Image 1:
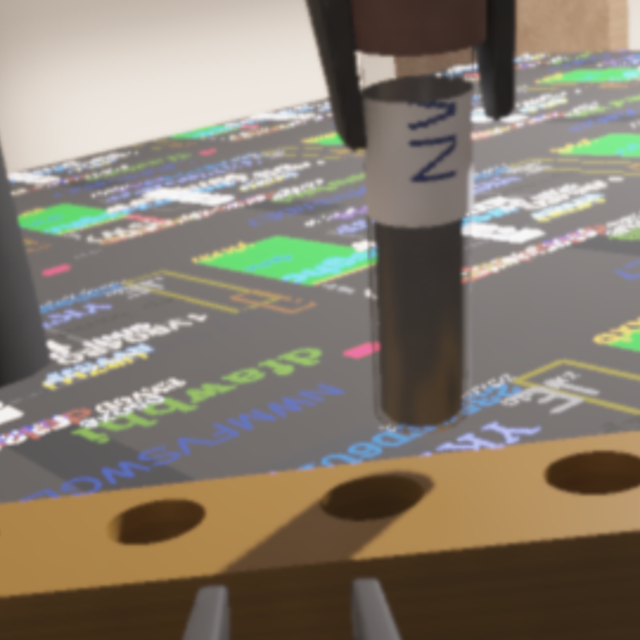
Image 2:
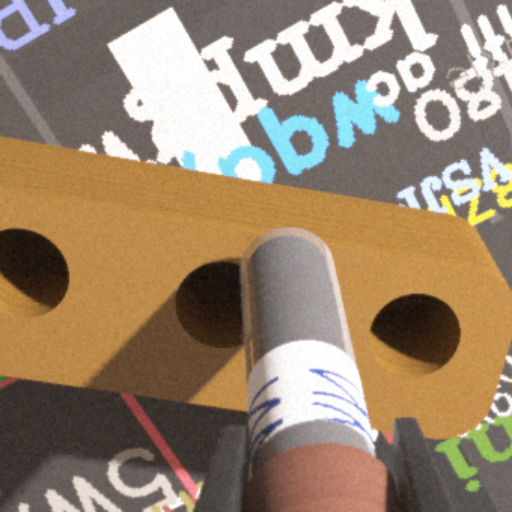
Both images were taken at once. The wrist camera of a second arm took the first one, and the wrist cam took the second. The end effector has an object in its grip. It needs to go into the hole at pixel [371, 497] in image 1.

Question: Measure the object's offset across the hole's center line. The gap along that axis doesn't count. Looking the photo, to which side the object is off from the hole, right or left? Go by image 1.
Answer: Right

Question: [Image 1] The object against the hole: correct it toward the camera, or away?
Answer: toward the camera

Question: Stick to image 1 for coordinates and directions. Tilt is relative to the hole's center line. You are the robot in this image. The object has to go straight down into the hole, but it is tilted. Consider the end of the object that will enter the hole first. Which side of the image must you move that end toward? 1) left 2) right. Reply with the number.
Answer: 2

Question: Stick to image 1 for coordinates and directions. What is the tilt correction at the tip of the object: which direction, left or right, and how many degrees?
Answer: Right, 4°

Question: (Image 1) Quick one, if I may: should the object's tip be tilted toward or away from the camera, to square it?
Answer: Toward

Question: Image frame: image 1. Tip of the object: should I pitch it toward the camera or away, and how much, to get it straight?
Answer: Toward, 8°

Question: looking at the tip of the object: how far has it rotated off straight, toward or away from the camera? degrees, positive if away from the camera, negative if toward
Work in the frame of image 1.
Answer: +8°
